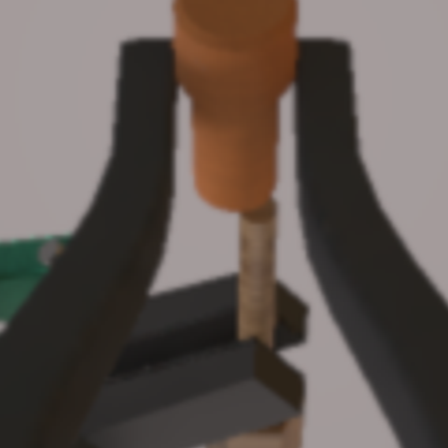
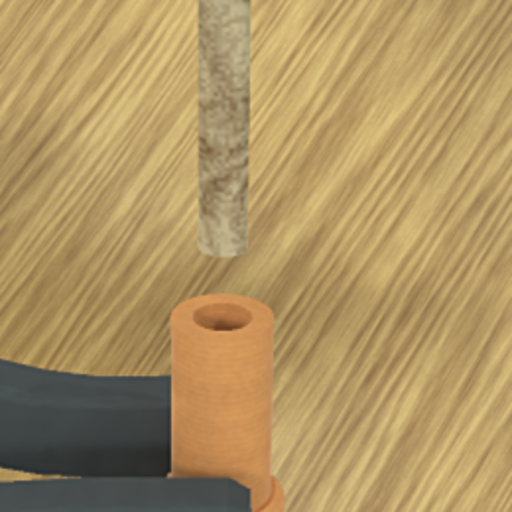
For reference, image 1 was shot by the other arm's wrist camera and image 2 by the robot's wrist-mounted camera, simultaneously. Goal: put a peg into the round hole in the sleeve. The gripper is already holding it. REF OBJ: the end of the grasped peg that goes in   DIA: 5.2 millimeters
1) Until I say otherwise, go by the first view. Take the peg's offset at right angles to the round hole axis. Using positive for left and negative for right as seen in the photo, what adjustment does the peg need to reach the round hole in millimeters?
+3 mm

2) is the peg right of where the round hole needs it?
yes

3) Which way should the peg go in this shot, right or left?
It should go left.
